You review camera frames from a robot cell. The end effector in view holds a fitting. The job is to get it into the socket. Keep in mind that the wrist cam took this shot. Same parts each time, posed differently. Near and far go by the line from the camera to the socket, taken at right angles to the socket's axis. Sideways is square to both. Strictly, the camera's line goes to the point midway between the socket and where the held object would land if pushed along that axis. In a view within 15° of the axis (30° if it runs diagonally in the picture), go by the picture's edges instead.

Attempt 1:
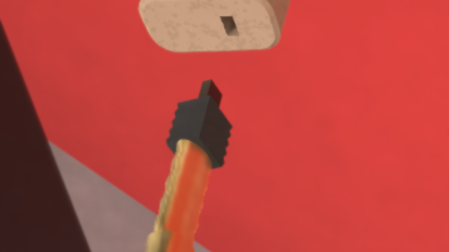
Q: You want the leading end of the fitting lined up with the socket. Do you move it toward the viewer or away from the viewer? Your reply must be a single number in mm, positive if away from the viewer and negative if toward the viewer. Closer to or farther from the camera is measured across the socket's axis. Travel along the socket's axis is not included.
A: -5.8
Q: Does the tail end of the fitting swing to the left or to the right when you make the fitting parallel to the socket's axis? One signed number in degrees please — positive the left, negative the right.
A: 2.3
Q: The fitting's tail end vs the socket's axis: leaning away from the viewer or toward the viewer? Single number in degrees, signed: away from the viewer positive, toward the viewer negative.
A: -1.6
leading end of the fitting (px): (212, 87)

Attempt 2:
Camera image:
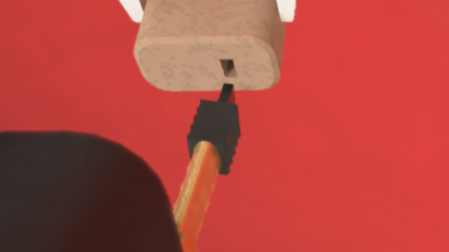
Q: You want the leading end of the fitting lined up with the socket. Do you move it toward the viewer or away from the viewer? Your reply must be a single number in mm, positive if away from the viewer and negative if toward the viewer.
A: -2.0
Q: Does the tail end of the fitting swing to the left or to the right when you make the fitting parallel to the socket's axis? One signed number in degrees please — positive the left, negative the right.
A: -5.6
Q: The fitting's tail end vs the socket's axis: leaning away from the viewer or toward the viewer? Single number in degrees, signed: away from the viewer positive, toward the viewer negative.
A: -2.5
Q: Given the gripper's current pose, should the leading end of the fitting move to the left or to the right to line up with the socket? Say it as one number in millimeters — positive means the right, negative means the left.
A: -0.8
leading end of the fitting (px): (229, 91)

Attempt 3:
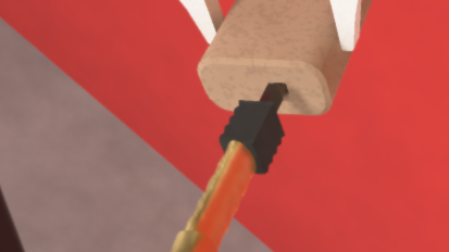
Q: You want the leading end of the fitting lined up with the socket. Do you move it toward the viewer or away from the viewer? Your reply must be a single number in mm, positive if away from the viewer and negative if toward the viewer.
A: 2.2
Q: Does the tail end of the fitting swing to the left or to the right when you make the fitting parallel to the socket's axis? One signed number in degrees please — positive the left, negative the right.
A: -1.1
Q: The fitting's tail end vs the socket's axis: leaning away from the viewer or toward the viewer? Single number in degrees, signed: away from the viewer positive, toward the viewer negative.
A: 0.8
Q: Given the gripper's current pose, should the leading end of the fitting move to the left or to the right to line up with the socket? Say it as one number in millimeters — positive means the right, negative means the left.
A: 1.2
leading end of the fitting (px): (276, 90)

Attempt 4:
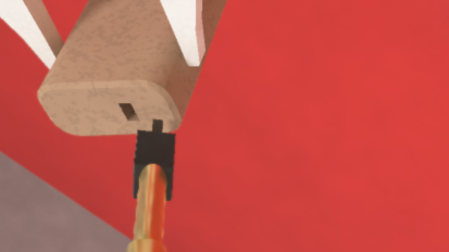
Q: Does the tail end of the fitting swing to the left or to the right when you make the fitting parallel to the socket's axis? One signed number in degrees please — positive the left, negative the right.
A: 7.7
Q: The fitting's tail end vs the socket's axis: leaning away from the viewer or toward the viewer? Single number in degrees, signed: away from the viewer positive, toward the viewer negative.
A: -15.2
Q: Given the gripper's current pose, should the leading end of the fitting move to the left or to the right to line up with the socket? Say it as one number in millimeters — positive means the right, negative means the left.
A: -5.3
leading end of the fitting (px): (157, 127)

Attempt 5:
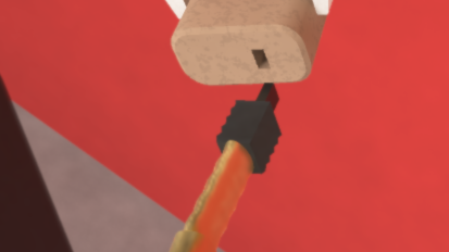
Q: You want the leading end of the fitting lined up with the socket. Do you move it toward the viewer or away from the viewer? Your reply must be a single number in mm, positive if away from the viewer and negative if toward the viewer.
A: -1.5
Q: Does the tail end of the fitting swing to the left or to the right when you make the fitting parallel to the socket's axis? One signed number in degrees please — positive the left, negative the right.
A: -5.0
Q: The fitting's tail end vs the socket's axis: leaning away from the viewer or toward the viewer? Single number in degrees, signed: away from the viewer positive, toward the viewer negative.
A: 3.0
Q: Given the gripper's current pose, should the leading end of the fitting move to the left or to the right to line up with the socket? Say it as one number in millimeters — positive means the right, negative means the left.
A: -3.5
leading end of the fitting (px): (272, 90)

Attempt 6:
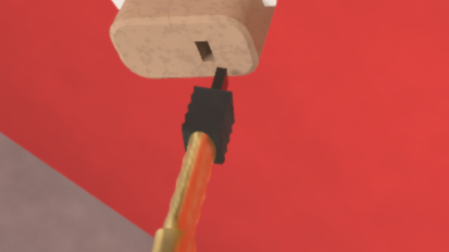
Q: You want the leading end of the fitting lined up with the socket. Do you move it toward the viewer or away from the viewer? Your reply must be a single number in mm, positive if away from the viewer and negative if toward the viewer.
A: -1.7
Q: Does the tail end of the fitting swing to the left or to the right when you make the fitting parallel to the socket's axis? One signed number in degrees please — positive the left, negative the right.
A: 2.4
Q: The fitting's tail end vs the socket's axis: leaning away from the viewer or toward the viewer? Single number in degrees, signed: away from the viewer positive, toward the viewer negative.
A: 3.7
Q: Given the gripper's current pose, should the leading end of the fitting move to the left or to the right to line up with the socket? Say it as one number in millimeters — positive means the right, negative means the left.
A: -3.9
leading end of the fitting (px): (222, 75)

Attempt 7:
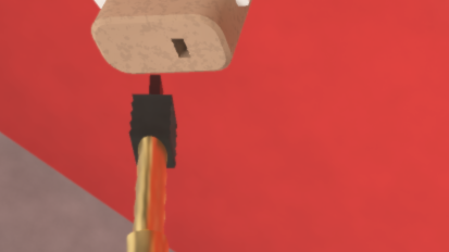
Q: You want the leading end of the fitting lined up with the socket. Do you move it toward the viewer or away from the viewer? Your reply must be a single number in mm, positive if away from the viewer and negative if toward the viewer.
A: 0.6
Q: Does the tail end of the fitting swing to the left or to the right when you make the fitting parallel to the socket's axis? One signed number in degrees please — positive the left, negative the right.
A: 11.8
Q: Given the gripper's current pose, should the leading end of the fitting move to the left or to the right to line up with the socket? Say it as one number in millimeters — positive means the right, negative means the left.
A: 1.5
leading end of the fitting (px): (156, 82)
